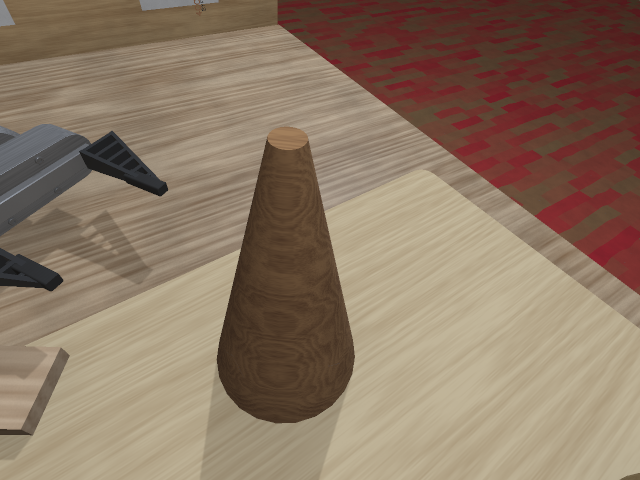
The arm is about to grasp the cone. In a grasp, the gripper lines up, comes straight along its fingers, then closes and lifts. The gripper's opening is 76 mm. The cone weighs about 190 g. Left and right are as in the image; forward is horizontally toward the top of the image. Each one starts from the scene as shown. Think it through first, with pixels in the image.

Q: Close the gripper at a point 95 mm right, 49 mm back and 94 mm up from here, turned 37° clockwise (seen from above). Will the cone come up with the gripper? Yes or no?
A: Open fingertips: (133, 195) and (351, 138)
Their height above the table: 139 mm
Way in: clear.
The fingers overlap it by 2 mm from their tips.
They only catch its edge, so the first finger pushes it aside.
Answer: No

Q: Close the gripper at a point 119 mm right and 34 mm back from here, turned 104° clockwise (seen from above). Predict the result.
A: Open fingertips: (262, 250) and (369, 325)
Their height above the table: 45 mm
Way in: clear.
The fingers overlap it by 10 mm from their tips.
They meet a corner or a slope.
That's too steep for friction to hold.
Answer: It slips out as the fingers close.

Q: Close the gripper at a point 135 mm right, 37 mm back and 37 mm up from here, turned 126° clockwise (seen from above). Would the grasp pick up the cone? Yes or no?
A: Open fingertips: (312, 200) and (399, 312)
Their height above the table: 82 mm
Way in: clear.
Between the pads: nothing. They close 10 mm short of it.
Answer: No
